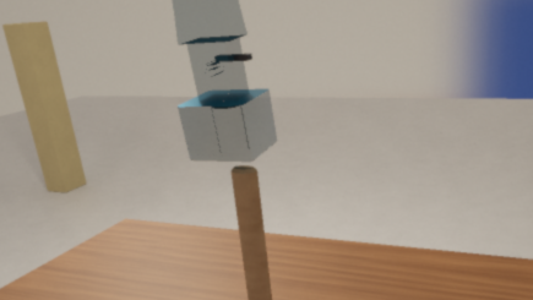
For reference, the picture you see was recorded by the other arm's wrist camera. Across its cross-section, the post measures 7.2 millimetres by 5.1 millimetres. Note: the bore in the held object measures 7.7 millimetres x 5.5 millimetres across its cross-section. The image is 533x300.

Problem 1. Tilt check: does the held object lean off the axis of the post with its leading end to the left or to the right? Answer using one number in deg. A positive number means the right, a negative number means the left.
3
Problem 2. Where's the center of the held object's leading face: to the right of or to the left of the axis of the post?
left
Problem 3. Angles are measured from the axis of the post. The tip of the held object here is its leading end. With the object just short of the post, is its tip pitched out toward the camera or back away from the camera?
Back away from the camera
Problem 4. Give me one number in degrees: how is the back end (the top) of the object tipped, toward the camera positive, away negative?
+3°
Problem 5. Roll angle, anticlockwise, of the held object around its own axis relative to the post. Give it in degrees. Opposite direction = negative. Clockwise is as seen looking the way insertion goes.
2
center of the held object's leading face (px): [234, 150]
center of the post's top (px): [243, 167]
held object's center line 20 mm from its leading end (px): [218, 69]
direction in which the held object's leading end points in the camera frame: [0.10, 0.89, 0.45]
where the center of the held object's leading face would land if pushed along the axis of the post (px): [236, 166]
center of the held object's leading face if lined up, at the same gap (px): [241, 151]
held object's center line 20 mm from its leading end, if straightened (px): [224, 68]
